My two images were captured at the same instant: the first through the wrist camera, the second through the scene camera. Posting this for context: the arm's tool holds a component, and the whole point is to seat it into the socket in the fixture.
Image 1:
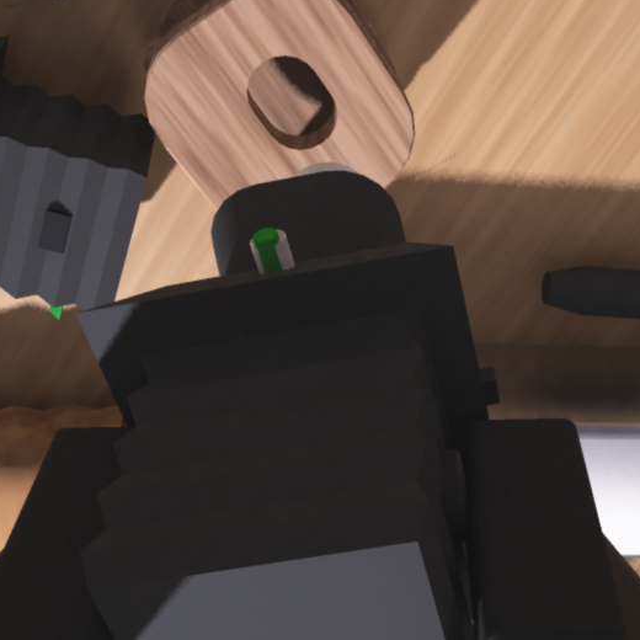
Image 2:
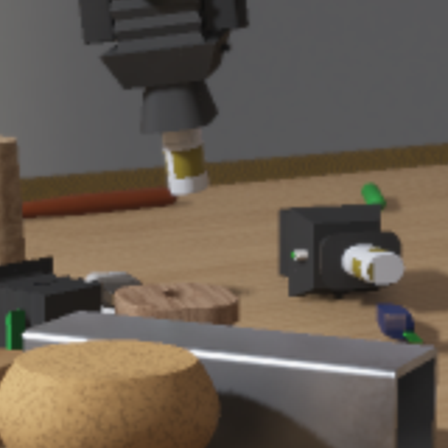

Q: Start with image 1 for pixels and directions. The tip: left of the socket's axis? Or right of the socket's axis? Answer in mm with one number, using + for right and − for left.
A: 2.9

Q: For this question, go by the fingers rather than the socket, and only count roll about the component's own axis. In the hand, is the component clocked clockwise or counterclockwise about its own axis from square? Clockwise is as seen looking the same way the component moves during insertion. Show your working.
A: Across its tip, its midline runs from [294, 219] to [372, 204]
Square in the fingers, that would run from [292, 212] to [373, 211]
So it's rolled about 11° counterclockwise
=> Counterclockwise

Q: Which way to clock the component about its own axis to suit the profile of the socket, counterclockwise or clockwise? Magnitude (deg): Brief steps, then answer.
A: Across its tip, its midline runs from [294, 219] to [372, 204]
Matched to the socket, that would run from [299, 230] to [367, 193]
So it's rolled about 20° clockwise
=> Counterclockwise, 20 degrees

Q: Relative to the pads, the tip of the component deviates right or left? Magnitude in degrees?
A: 0 degrees

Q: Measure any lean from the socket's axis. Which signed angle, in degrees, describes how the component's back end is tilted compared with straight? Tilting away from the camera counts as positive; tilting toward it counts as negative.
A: +5°

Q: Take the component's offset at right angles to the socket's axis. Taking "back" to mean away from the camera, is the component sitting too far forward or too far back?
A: too far back

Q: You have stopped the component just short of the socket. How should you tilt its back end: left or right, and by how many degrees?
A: Right, 8°

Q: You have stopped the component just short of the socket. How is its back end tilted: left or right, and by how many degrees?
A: Left, 8°
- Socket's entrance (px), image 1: [292, 103]
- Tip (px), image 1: [333, 212]
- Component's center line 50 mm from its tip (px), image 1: [308, 504]
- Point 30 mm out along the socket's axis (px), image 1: [304, 182]
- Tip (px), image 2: [190, 189]
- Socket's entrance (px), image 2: [183, 294]
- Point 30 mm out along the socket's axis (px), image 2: [183, 190]
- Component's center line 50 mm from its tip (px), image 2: [162, 12]
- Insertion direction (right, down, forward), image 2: [-0.01, 0.98, 0.20]
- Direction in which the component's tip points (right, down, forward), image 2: [0.13, 0.96, 0.25]
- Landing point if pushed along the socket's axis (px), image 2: [190, 297]
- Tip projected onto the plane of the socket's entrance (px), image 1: [316, 127]
